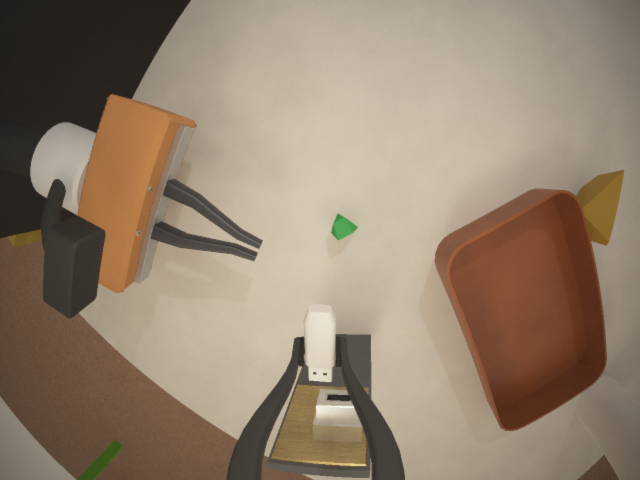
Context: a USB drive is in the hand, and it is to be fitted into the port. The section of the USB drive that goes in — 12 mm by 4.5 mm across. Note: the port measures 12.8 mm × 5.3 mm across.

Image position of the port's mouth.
x=339, y=397

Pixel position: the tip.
x=320, y=378

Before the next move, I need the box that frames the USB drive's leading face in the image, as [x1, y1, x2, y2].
[308, 375, 332, 382]

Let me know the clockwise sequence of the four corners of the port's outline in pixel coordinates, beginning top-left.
x=327, y=394, x=351, y=395, x=350, y=401, x=326, y=400

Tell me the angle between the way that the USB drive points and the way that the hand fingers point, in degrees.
90 deg

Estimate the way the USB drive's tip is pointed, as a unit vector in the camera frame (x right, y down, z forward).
[0.01, 0.95, 0.31]

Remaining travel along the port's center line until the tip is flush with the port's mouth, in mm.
12 mm

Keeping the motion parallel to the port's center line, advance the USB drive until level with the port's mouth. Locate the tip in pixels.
x=321, y=396

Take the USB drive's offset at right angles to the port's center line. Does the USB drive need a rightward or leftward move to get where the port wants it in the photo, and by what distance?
Rightward, 10 mm

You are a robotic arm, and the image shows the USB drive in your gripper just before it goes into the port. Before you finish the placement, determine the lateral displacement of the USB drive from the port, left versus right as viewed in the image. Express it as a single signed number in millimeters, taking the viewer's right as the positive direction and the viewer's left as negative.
-10 mm

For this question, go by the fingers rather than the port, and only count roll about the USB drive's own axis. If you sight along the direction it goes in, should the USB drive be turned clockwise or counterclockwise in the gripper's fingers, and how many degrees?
Counterclockwise, 7 degrees

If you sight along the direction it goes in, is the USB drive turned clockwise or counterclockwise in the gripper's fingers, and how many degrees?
Clockwise, 7 degrees

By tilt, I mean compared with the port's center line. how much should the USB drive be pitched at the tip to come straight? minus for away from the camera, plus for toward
+8°

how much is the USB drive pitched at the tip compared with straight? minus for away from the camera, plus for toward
-8°

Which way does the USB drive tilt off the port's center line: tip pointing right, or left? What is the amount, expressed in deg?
left, 1 deg

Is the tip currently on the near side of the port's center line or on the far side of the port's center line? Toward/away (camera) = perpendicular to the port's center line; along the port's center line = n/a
far side
